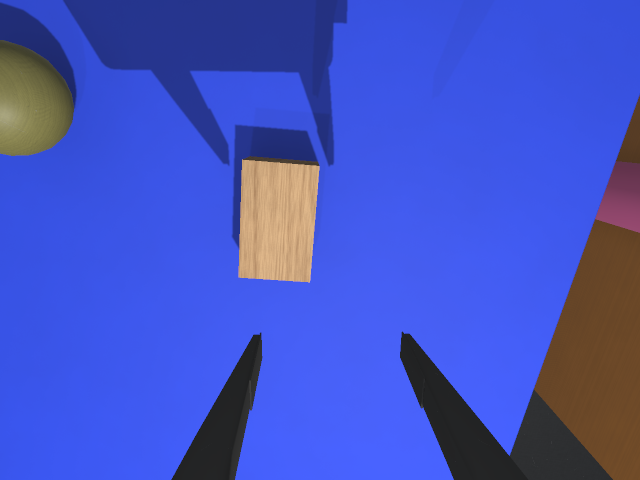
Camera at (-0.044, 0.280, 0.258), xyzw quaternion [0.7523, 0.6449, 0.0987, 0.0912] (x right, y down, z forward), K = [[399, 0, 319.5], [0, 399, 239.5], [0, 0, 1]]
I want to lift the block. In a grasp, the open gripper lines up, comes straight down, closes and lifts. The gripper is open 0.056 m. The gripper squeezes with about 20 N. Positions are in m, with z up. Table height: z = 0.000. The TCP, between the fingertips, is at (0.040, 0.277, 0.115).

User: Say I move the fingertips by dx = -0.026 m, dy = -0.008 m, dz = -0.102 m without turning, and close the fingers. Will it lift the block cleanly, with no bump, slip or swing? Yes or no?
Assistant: No

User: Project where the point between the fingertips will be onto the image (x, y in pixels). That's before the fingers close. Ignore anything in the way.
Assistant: (303, 227)

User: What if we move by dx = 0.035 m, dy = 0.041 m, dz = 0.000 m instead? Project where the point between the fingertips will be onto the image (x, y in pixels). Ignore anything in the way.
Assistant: (438, 402)

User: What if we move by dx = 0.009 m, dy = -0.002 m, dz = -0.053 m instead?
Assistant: (324, 309)
